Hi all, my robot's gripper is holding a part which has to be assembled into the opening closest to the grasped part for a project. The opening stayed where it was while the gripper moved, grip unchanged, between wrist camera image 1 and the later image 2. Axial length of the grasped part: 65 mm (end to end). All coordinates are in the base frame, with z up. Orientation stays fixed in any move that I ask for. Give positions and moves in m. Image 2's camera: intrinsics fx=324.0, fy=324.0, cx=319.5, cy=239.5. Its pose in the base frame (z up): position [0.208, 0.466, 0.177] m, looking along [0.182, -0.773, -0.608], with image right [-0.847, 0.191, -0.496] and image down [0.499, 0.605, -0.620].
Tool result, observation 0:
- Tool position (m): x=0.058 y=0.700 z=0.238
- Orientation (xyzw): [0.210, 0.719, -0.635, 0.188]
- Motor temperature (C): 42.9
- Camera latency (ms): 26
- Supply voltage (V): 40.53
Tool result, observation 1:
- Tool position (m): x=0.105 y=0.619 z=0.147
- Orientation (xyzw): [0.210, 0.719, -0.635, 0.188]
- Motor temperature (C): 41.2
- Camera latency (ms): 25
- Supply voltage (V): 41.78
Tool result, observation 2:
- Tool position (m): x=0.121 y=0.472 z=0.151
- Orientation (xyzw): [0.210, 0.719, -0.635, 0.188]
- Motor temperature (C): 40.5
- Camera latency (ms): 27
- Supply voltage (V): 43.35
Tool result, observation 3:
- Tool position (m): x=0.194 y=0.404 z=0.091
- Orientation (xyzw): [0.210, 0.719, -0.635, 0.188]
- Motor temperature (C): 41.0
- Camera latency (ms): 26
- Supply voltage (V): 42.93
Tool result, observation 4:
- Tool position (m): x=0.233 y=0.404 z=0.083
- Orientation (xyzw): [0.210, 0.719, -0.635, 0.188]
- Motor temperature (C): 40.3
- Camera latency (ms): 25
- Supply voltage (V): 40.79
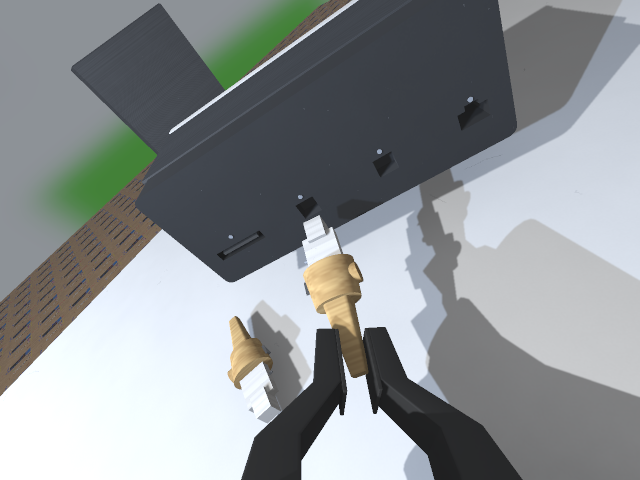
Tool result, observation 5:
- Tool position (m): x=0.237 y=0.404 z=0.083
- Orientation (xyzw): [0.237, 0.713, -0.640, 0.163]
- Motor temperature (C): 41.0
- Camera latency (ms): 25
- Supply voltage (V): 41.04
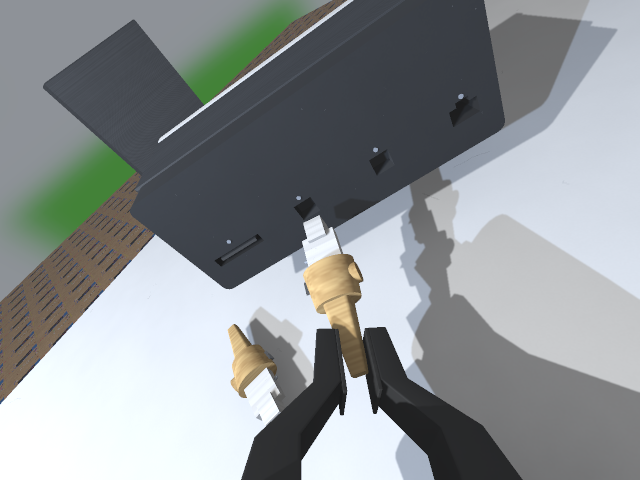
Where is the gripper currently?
x=0.237 y=0.404 z=0.083

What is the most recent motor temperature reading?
41.0 C
